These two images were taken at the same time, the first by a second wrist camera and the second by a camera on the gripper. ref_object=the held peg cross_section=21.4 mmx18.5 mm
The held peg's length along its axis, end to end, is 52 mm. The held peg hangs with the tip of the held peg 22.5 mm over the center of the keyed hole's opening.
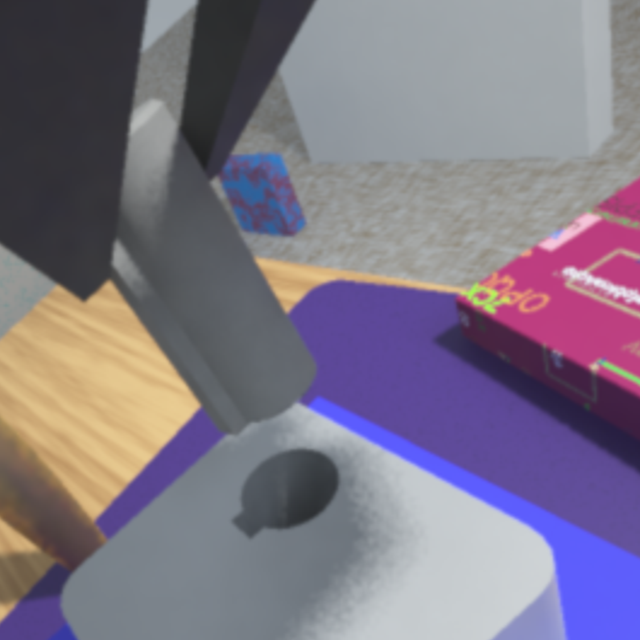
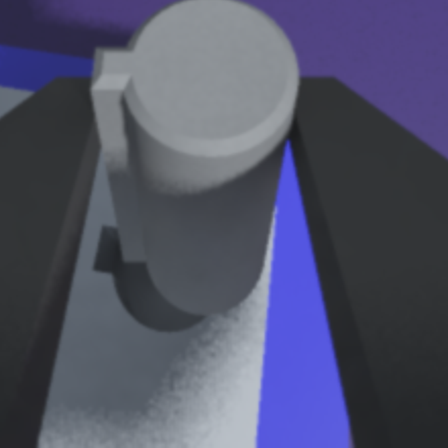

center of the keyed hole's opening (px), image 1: (287, 487)
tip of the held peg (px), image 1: (272, 392)
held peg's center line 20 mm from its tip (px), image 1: (218, 308)
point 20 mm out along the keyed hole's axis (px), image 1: (251, 425)
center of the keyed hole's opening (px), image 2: (170, 260)
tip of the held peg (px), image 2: (205, 247)
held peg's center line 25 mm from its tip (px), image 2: (207, 176)
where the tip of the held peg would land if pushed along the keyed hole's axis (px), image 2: (207, 266)
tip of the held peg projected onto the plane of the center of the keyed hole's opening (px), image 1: (310, 465)
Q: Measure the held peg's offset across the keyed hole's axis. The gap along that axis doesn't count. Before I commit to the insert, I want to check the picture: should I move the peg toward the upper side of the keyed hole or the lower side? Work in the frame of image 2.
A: Move it toward the upper side in the picture.
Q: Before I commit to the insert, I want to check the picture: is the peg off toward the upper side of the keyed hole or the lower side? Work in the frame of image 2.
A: It's off toward the lower side in the picture.
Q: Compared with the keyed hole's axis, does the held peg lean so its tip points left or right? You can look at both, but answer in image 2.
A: left
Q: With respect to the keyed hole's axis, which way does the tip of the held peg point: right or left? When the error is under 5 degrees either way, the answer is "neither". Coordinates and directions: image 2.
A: neither
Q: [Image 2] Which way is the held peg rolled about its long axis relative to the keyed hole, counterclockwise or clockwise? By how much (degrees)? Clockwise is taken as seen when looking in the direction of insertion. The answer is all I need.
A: 9.6 degrees counterclockwise
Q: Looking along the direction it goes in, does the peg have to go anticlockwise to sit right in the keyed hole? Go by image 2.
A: No
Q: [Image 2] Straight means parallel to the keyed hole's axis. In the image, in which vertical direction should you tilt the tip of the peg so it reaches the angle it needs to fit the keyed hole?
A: Up
